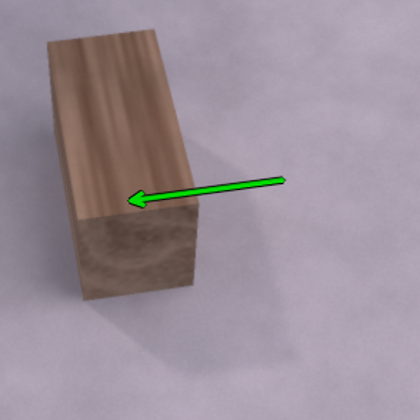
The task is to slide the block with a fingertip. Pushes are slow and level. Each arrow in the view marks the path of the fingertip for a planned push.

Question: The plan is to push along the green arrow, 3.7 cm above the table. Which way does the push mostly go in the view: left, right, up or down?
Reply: left

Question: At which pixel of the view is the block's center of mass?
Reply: [119, 162]

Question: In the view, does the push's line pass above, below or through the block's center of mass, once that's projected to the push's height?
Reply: Below it

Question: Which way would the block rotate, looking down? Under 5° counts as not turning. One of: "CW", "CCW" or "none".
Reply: CW
